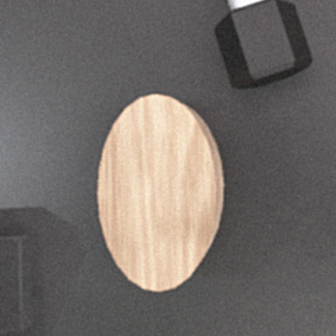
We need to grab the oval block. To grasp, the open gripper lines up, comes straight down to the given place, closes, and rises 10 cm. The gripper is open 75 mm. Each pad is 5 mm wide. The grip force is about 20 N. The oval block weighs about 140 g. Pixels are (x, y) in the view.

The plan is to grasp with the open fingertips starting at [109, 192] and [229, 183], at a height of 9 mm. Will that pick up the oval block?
Yes
